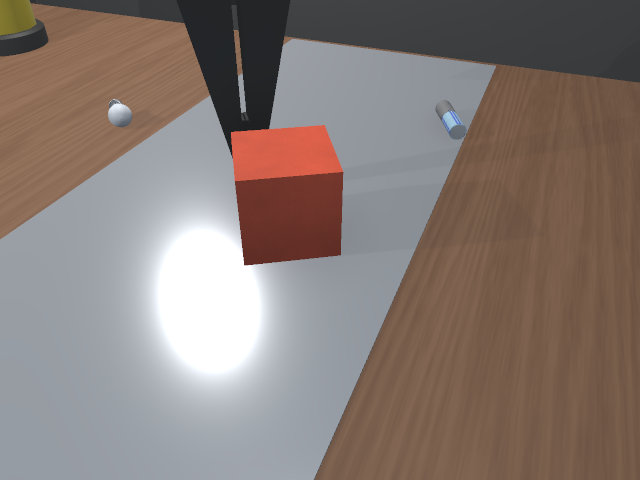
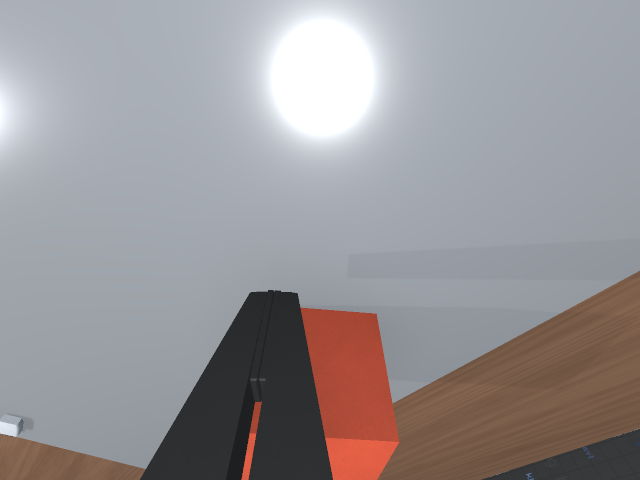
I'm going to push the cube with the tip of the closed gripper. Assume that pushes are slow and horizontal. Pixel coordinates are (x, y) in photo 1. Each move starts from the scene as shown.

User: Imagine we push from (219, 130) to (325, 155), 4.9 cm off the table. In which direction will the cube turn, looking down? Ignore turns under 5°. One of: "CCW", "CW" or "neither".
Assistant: CW

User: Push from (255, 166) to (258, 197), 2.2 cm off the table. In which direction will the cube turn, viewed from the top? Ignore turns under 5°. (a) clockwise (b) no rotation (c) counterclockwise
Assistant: c

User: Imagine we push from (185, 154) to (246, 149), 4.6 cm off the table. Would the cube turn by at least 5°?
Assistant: Yes.

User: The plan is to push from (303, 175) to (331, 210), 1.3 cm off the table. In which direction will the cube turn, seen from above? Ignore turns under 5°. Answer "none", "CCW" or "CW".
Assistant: CW

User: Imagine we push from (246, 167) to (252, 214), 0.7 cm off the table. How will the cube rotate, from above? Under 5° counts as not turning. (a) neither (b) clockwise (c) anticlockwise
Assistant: c
